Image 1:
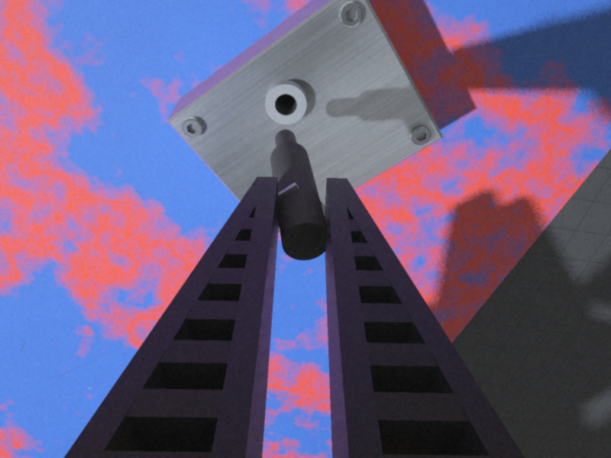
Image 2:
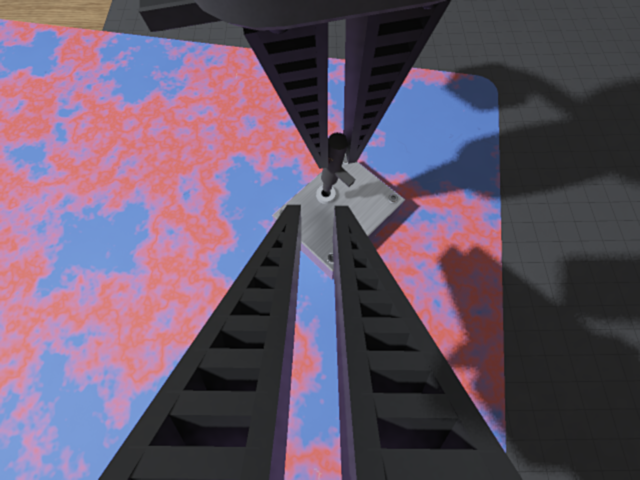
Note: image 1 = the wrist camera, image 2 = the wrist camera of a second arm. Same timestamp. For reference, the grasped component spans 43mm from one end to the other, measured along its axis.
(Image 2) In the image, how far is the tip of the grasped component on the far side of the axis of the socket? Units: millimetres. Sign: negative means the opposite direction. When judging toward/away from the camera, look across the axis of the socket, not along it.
-4.1
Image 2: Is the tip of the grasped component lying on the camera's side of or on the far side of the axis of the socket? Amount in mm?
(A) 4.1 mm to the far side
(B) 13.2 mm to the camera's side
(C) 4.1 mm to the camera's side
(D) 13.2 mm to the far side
C
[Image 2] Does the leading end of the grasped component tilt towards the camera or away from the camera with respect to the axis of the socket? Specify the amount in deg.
1.8° away
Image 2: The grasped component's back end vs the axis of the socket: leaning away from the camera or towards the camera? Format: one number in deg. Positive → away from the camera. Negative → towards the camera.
-1.8
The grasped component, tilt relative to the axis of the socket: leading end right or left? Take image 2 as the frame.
Left
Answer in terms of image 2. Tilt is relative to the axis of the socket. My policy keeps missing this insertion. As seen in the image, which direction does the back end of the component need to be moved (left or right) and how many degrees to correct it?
Left, 6.2 degrees
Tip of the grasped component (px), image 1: [285, 138]
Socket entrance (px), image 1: [285, 104]
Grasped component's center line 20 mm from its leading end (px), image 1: [293, 178]
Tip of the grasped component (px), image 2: [327, 187]
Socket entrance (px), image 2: [325, 192]
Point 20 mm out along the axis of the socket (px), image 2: [326, 175]
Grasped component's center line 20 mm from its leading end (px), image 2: [331, 168]
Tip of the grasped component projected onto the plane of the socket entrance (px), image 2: [327, 198]
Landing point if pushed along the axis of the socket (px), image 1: [285, 119]
